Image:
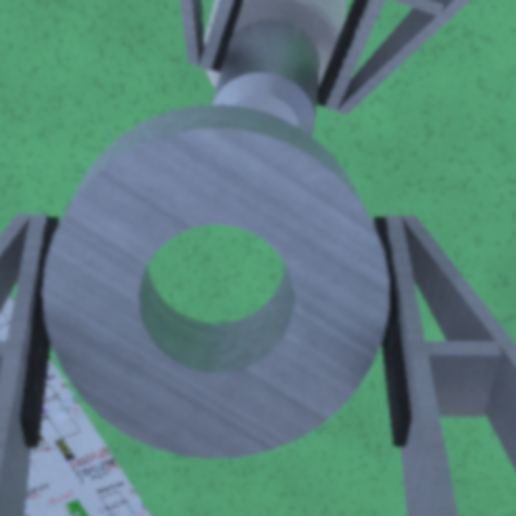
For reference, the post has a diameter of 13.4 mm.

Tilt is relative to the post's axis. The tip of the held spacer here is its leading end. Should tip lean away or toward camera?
toward

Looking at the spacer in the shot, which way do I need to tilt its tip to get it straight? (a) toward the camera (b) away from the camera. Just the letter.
a

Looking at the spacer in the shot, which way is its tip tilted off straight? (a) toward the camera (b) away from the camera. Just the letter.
b

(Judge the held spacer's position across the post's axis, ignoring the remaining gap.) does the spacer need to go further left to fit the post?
no

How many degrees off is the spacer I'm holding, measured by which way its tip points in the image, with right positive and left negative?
-3.1°
